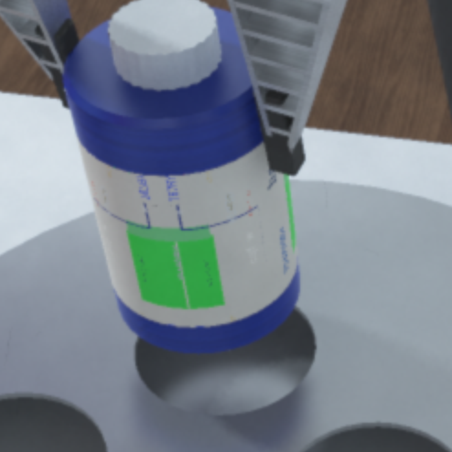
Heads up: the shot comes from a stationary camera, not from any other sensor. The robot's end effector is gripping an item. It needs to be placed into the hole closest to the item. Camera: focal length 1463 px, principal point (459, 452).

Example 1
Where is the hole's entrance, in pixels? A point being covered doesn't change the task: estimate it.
(225, 347)

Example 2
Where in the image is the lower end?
(210, 293)

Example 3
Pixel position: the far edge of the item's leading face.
(203, 238)

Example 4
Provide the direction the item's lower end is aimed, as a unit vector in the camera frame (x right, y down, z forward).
[0.00, 0.66, 0.76]

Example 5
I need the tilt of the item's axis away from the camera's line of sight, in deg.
48

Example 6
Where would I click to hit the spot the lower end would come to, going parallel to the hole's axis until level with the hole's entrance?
(216, 339)

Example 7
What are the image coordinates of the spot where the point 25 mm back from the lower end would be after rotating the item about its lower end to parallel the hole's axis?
(203, 239)

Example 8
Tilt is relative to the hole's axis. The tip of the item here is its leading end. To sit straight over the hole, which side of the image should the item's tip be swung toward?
Left

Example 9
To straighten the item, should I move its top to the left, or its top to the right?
Top to the right

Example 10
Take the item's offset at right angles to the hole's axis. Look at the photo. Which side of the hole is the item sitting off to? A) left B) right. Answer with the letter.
A

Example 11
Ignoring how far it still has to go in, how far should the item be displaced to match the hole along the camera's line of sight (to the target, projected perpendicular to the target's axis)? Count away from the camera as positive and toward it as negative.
-4.6 mm

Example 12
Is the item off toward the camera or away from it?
away

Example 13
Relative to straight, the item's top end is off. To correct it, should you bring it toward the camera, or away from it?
toward

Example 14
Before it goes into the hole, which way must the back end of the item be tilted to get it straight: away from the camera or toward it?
The back end must be tilted 2° toward the camera.
